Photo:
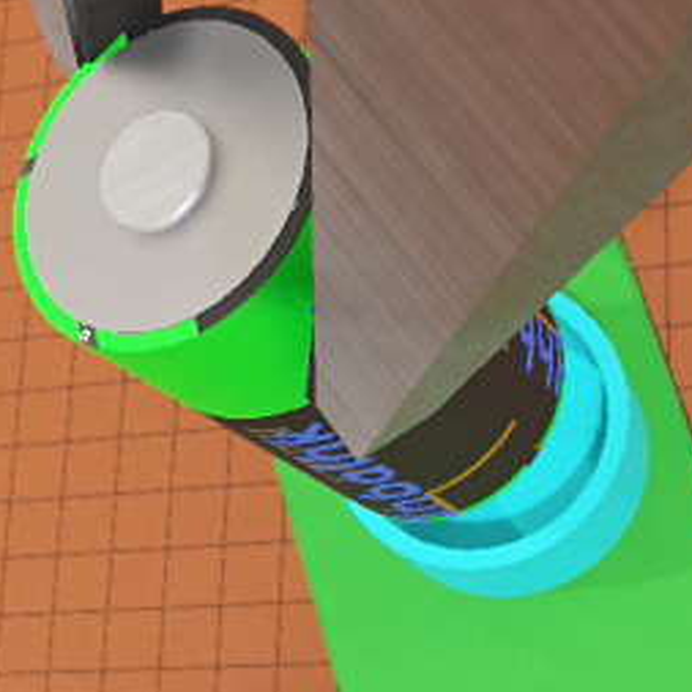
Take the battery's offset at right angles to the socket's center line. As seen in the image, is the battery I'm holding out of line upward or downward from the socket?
downward

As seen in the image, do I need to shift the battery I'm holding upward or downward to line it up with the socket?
upward

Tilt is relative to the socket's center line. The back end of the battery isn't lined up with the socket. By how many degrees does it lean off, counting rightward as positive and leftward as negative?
-10°

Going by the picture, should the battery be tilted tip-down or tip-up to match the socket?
tip-up

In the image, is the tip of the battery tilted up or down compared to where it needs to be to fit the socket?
down

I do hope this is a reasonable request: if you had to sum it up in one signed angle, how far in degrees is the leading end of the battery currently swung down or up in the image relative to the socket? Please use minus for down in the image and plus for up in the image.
-3°
